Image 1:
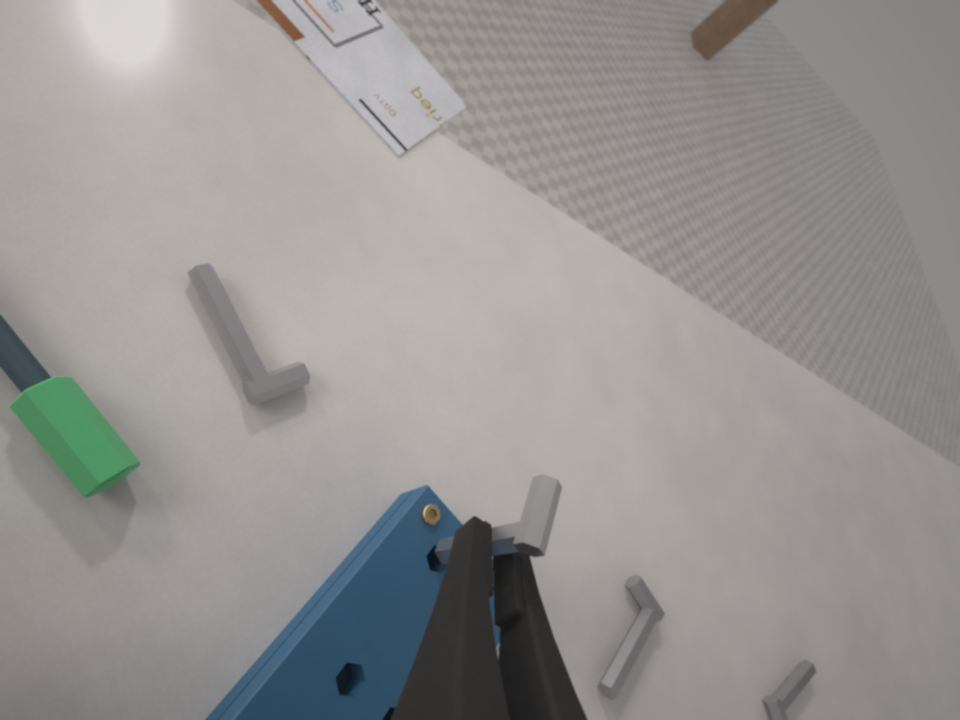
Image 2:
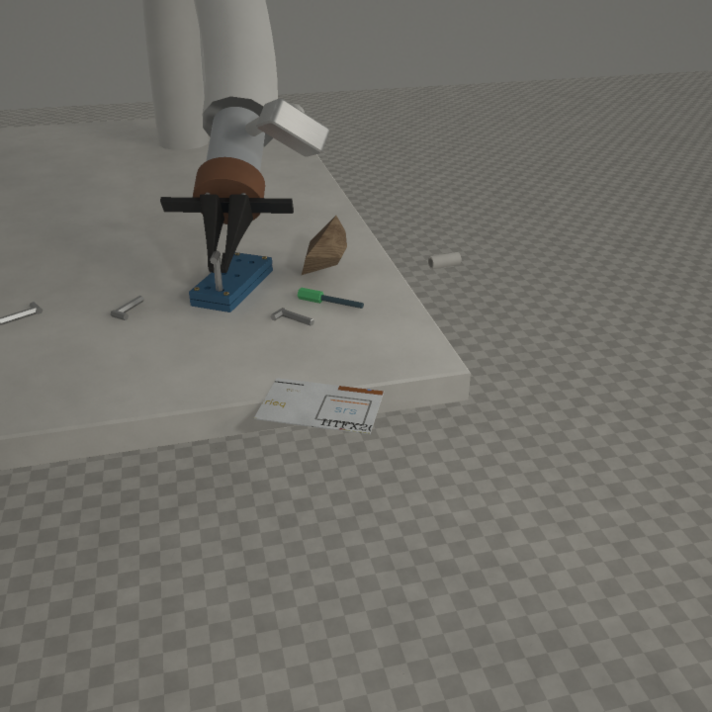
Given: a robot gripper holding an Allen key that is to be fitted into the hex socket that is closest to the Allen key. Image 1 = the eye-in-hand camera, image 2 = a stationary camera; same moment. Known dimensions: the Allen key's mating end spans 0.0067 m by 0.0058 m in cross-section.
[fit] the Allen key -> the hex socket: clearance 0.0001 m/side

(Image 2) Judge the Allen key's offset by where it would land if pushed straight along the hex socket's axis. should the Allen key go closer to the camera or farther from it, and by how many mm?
farther from the camera, 2.2 mm

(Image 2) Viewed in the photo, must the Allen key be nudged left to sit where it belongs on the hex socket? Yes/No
No

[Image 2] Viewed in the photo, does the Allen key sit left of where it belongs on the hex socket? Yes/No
Yes

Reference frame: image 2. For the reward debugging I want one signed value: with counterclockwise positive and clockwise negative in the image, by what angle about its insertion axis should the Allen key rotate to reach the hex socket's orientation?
-16°

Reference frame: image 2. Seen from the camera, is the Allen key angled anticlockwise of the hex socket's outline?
Yes

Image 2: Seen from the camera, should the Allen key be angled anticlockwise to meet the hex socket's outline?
No
